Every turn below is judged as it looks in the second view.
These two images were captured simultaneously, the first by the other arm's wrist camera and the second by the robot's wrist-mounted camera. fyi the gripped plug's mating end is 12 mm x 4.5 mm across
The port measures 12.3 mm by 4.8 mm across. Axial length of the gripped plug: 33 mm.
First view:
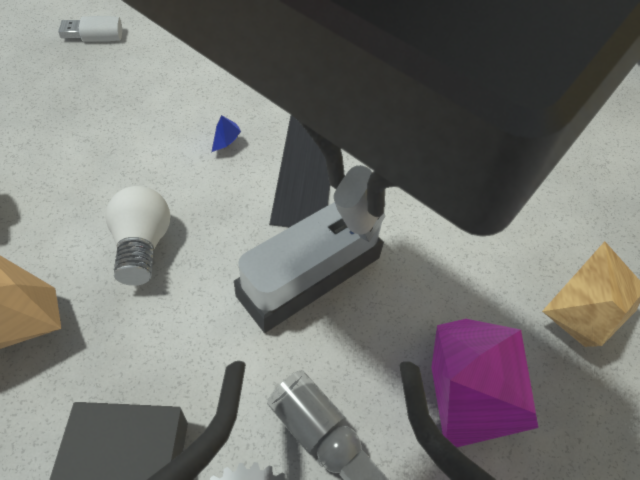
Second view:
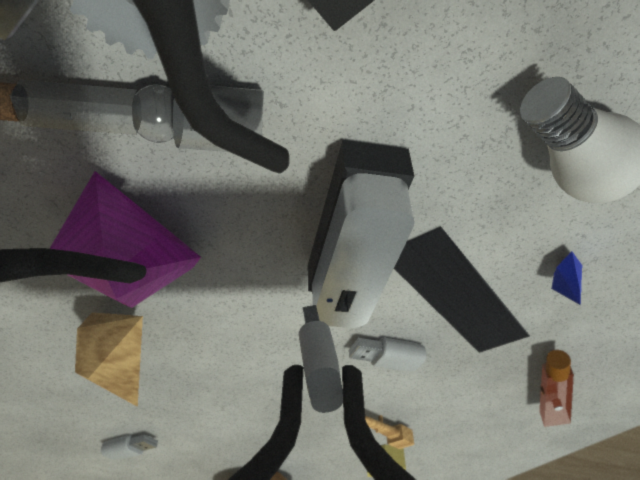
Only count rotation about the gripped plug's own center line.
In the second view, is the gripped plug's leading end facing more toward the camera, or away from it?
Away
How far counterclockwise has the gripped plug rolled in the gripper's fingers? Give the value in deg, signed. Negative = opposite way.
7
